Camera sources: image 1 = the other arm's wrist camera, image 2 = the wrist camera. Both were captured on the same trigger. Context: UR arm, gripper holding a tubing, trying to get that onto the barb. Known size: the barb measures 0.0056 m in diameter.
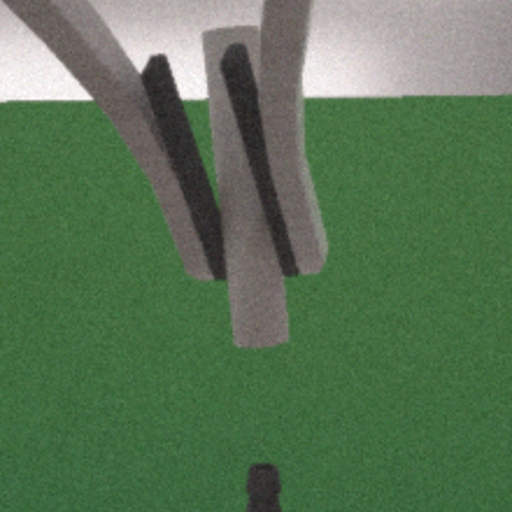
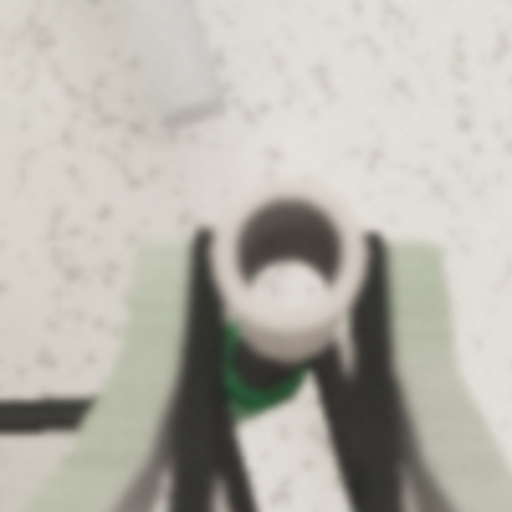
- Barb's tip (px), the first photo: (263, 467)
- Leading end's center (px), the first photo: (261, 342)
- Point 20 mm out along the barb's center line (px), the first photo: (263, 336)
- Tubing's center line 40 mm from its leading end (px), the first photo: (233, 62)
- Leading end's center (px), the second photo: (288, 303)
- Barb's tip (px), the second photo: (277, 347)
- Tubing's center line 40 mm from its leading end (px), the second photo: (289, 258)
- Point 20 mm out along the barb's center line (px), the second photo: (301, 328)
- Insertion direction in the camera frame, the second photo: [-0.09, 0.31, 0.95]
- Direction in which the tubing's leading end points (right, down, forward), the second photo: [0.01, 0.29, 0.96]
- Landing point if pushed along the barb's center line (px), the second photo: (266, 323)
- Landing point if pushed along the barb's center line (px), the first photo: (261, 463)
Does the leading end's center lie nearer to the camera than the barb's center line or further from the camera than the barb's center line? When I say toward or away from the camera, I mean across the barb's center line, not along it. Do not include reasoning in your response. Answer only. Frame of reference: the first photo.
Further
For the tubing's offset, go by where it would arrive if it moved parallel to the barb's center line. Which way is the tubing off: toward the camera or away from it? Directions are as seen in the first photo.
Away from the camera, 2.0 mm.
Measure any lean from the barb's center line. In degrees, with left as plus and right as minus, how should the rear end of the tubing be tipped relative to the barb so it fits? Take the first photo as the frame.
-6°
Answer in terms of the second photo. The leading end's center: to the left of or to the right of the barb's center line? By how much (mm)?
Left, 0.8 mm
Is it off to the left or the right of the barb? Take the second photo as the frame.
left
